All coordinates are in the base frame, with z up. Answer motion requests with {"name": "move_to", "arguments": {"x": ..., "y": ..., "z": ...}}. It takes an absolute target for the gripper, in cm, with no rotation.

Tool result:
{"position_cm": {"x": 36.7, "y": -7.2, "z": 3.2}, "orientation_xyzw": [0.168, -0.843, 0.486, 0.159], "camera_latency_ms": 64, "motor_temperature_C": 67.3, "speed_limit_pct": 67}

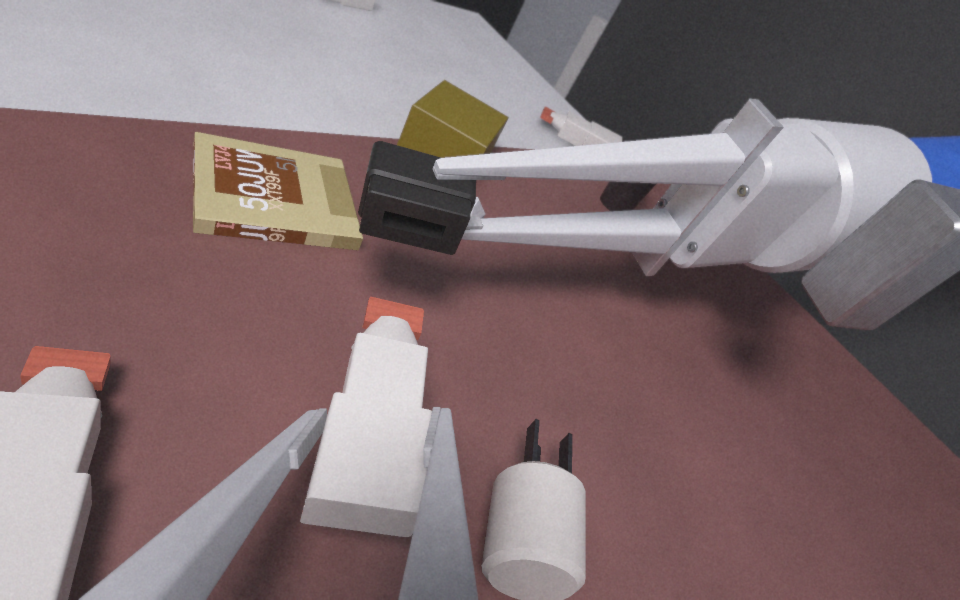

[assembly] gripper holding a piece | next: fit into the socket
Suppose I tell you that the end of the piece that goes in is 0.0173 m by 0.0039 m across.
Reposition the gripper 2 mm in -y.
{"name": "move_to", "arguments": {"x": 36.7, "y": -7.4, "z": 3.2}}

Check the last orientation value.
[0.168, -0.843, 0.486, 0.159]
